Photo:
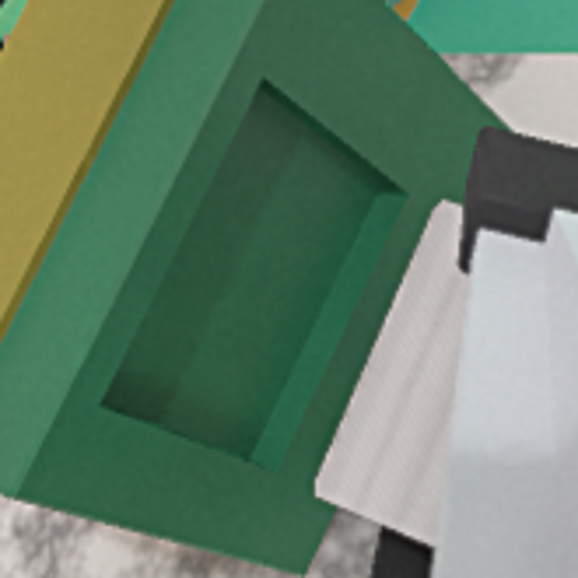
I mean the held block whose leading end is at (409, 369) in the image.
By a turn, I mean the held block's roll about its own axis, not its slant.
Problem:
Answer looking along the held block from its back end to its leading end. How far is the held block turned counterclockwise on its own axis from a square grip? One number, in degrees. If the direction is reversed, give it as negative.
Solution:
-29
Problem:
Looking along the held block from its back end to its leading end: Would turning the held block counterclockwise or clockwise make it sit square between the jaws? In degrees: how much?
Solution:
counterclockwise, 29°
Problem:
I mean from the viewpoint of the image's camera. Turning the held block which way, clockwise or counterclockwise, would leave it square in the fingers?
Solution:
counterclockwise
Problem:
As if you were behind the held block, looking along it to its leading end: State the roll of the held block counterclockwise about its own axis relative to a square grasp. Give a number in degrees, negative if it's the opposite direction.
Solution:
-29
